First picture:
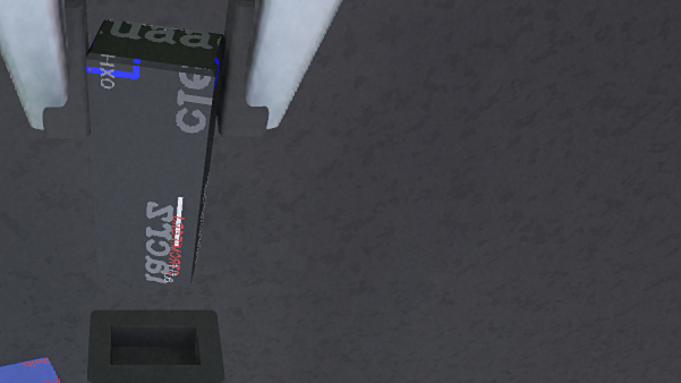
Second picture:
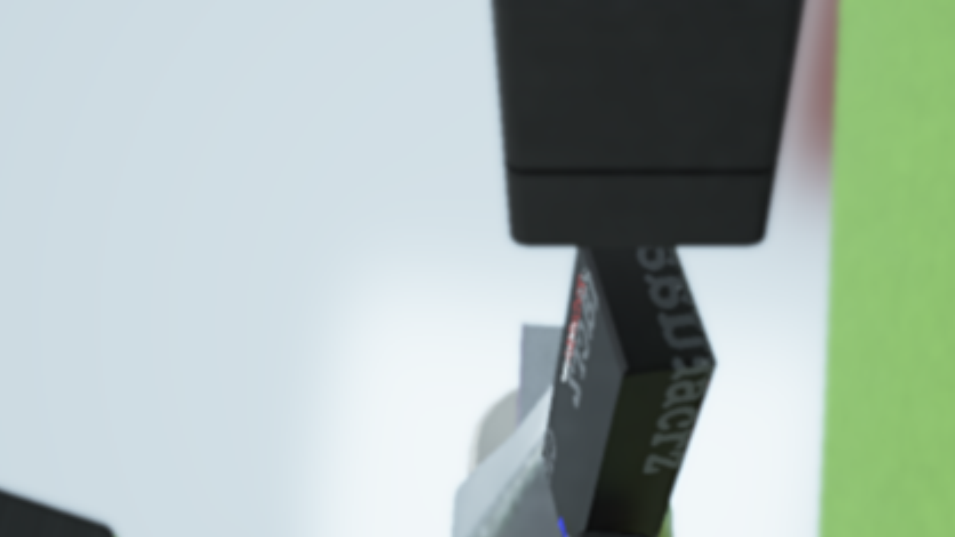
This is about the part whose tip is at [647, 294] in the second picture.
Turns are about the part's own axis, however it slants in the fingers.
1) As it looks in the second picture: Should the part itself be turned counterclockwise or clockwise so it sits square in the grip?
Clockwise
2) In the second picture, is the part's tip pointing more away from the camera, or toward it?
Toward
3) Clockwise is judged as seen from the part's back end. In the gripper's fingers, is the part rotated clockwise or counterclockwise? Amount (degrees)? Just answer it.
Clockwise, 14°
